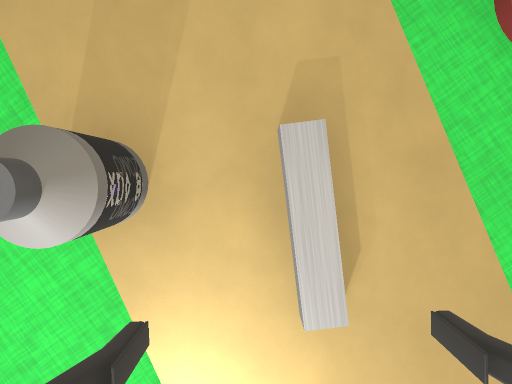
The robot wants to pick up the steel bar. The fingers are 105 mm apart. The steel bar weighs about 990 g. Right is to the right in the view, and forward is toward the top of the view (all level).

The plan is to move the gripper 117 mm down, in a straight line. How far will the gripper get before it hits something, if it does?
All the way

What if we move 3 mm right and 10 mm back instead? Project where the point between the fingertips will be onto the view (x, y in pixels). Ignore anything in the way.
(298, 352)

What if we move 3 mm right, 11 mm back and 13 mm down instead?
(295, 341)

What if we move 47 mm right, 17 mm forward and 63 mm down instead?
(368, 249)

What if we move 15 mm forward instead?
(289, 289)

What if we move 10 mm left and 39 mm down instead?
(261, 294)

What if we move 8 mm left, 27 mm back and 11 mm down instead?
(268, 382)

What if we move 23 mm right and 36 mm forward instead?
(353, 231)

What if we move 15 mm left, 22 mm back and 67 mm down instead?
(251, 318)
